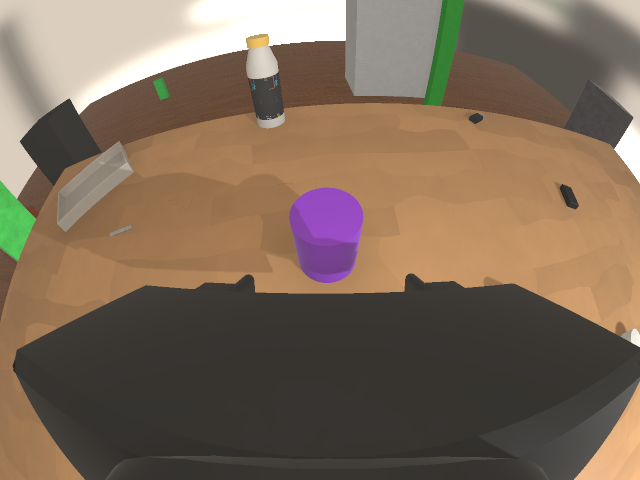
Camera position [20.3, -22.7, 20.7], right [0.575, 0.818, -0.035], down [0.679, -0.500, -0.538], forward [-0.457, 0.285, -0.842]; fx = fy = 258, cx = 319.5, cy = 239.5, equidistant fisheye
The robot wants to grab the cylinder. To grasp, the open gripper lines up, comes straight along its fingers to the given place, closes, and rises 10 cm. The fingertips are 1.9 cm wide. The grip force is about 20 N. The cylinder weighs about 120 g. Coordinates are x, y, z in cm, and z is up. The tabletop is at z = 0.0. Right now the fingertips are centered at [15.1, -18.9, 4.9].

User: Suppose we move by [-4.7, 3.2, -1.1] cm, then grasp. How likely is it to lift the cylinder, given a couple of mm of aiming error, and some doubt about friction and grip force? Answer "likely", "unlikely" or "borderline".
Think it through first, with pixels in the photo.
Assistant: Open fingertips: [265, 227] and [388, 226]
Their height above the table: 3.8 cm
Way in: clear.
The fingers overlap it by 3.9 cm from their tips.
Width at the pads: 5.2 cm
Once gripped, the pads press on it head-on.
Weight: about 120 g
Center of mass: [326, 237]
The pads can hold that.
Answer: likely
